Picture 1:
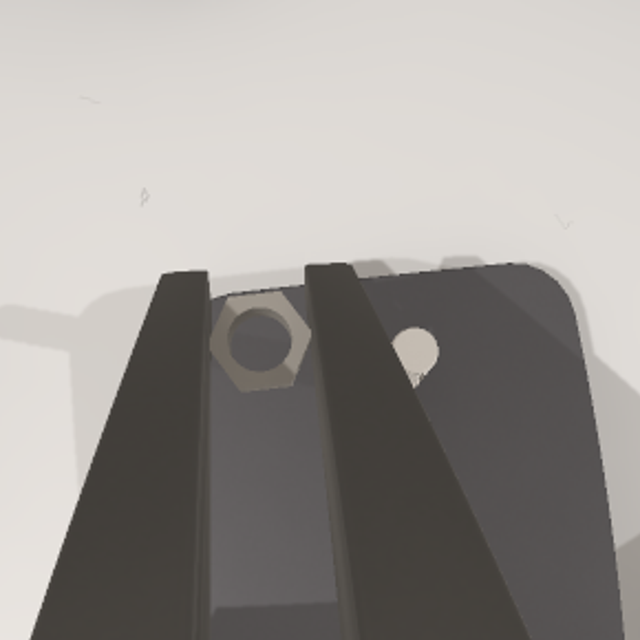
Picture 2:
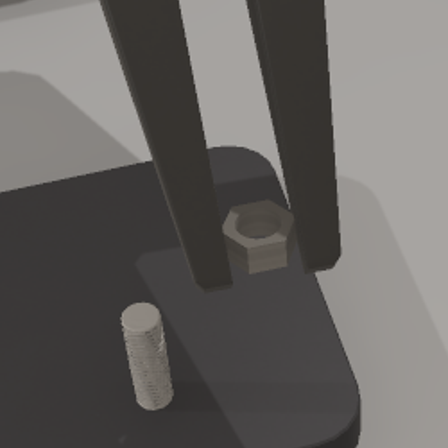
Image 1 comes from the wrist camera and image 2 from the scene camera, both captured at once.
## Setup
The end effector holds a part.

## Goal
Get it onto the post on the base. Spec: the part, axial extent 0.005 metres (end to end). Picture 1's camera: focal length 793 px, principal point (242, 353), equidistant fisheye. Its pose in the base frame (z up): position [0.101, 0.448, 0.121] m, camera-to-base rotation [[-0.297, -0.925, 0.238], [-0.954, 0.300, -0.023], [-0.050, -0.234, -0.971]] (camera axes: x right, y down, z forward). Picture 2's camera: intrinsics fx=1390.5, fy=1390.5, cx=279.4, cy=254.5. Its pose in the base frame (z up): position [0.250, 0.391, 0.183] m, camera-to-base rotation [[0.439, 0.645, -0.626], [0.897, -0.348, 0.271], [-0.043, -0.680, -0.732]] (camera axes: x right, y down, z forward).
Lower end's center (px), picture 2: (260, 250)
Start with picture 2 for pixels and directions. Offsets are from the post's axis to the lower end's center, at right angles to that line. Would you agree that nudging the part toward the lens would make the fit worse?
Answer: No
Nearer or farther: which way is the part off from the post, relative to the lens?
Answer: Farther
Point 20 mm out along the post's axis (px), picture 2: (123, 221)
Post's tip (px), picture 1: (415, 350)
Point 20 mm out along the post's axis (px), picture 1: (447, 301)
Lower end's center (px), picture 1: (261, 346)
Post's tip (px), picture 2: (140, 316)
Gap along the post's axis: 8.8 mm
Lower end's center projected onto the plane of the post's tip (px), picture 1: (263, 363)
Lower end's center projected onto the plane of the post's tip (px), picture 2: (263, 290)
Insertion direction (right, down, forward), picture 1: [0.05, 0.23, 0.97]
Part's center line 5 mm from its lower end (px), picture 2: (258, 224)
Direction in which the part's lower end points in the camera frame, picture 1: [0.06, 0.13, 0.99]
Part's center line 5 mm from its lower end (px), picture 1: (259, 339)
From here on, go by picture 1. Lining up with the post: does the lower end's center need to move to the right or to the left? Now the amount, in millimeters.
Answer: Right, 18.6 mm
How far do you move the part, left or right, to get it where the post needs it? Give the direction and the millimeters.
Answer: 18.6 mm right
